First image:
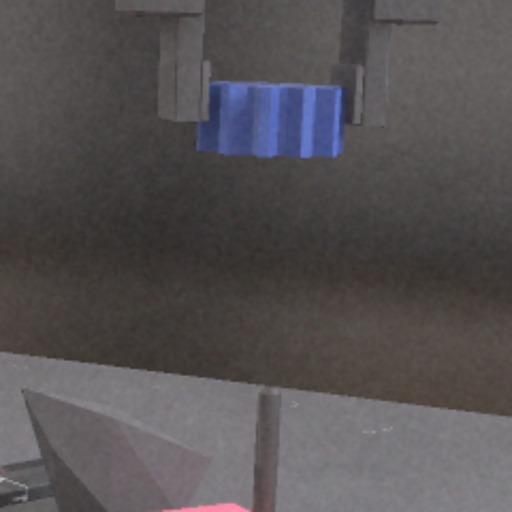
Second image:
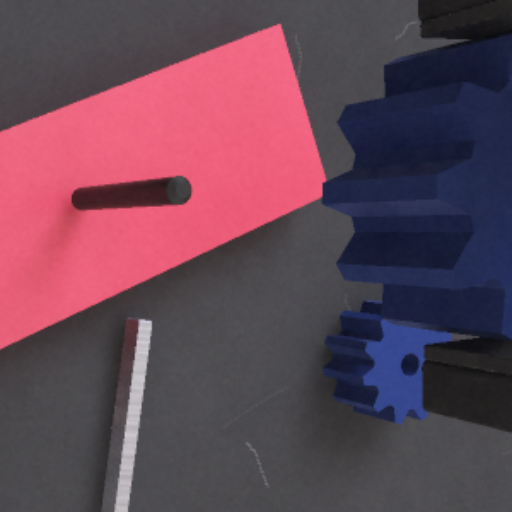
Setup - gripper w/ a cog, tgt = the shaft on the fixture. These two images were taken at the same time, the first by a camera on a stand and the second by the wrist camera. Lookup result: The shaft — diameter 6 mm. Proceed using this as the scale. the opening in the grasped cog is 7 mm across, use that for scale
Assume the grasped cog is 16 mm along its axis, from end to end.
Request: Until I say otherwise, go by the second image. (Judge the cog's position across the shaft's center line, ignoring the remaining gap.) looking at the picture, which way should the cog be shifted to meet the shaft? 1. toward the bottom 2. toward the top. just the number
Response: 2
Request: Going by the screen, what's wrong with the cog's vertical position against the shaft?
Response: It's low
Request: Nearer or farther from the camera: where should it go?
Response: farther
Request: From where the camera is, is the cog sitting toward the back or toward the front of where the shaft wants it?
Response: front
